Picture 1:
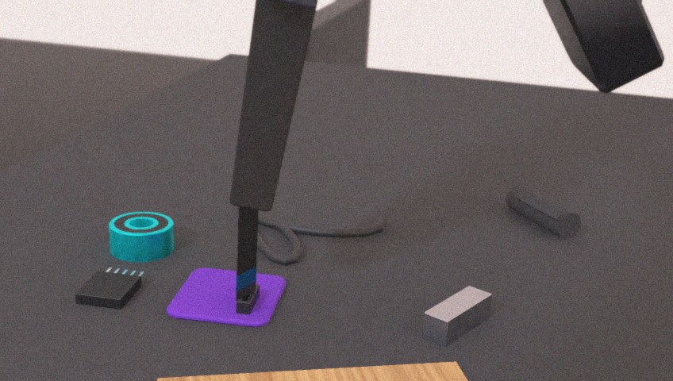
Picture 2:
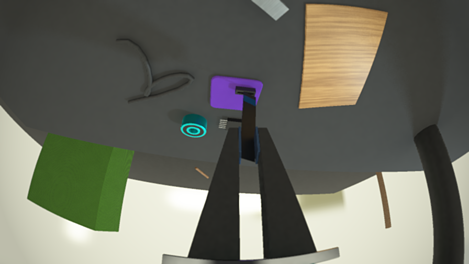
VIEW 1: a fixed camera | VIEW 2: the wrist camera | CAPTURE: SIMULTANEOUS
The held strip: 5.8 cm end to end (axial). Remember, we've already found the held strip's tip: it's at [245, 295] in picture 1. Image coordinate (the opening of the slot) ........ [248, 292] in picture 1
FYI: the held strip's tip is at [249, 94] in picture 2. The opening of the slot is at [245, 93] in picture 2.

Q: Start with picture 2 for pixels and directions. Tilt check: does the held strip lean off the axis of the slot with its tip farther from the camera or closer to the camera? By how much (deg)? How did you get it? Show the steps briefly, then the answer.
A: If it were straight, the held strip would be seen about 46° from end-on
It's seen about 46° from end-on
Its back end leans 46 - 46 = 0°
Answer: 0 degrees
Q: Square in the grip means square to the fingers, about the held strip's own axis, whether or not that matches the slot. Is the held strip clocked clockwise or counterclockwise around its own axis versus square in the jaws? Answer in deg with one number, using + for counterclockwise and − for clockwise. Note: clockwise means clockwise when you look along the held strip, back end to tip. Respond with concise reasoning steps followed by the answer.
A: Across its tip, its midline runs from [243, 91] to [255, 97]
Square in the fingers, that would run from [242, 94] to [257, 95]
So it's rolled about 30° clockwise
Answer: -30
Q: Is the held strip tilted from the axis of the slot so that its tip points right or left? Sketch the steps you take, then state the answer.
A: Tip at [249, 94]
50 mm back along its center line: [247, 148]
If it were straight, that would be at [251, 149]
The difference has a component of 4.1 px left
At about 1.49 px/mm, that's 4.1 / 1.49 = 2.8 mm
Its back end leans asin(2.8 / 50) = 3° that way, so its tip points right
Answer: right
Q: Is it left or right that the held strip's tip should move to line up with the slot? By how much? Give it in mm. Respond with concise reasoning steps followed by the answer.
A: Tip at [249, 94], slot at [245, 93]
Gap along the axis ≈ 0.5 mm
Pushed straight in, it lands at [249, 94]
Its miss has a component of 4.3 px right
Scale that way ≈ 1.2 px/mm
Offset = 4.3 / 1.2 = 3.6 mm
Answer: left, 3.6 mm
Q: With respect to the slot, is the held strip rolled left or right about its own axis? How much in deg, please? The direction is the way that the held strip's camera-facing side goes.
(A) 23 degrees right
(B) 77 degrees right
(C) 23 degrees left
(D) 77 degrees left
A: A
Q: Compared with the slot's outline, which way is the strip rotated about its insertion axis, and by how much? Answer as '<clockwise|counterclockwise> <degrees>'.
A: clockwise 23
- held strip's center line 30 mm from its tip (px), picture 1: [248, 220]
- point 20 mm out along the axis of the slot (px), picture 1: [249, 244]
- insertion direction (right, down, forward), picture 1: [-0.05, 0.94, 0.33]
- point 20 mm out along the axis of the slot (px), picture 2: [245, 112]
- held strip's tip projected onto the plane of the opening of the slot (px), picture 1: [245, 296]
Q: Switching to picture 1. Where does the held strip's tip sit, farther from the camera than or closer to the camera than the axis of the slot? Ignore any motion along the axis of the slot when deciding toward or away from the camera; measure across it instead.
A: closer
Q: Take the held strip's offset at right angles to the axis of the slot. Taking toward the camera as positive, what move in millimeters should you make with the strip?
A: -3.6 mm
